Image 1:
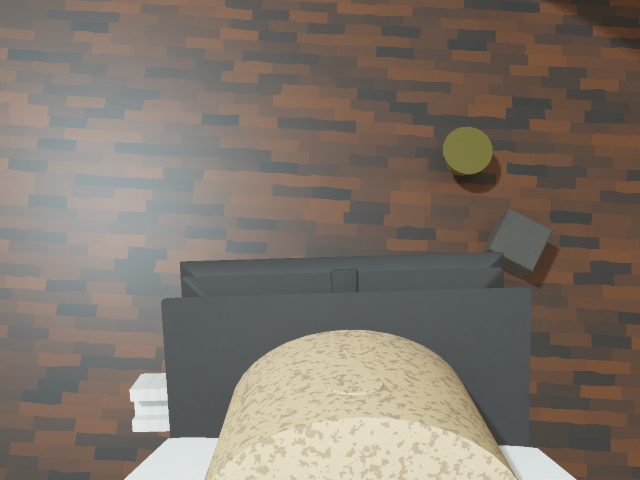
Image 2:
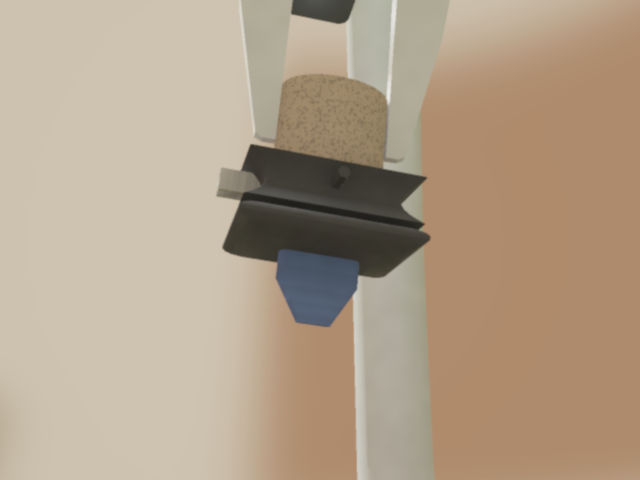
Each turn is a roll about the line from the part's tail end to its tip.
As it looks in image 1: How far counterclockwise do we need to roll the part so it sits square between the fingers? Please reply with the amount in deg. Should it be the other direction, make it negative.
-3
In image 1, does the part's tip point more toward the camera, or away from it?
away
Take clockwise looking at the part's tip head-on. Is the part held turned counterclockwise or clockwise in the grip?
clockwise
